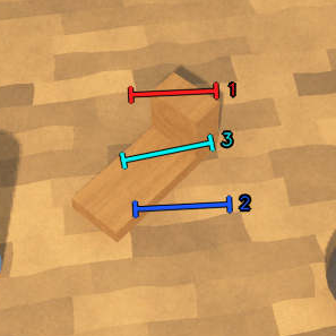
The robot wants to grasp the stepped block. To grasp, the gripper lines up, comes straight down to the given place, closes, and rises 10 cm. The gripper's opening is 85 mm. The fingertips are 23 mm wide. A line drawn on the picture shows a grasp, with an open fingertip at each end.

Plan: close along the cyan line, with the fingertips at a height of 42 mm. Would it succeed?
No.
